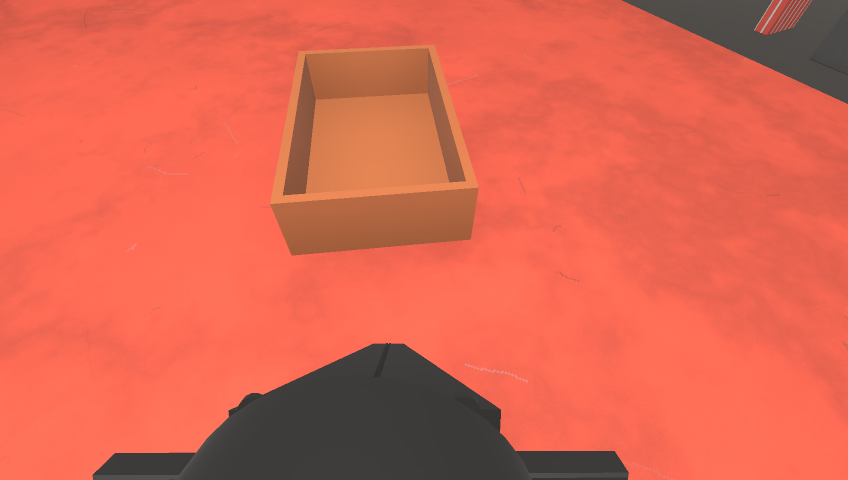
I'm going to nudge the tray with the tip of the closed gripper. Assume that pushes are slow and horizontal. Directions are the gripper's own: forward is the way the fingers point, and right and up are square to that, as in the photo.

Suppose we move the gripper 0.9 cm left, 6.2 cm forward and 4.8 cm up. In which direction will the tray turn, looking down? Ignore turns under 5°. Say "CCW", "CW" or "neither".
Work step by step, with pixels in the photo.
The push goes from (388, 359) to (377, 188).
In the photo, it goes mostly up.
The center of mass is at (374, 141).
The push's line passes through the center of mass.
Pushing up, through the center of mass, slides it with almost no turn.
Answer: neither

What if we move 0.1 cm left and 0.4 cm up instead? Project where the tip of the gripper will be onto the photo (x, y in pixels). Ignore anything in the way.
(383, 347)

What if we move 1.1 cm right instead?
(422, 358)
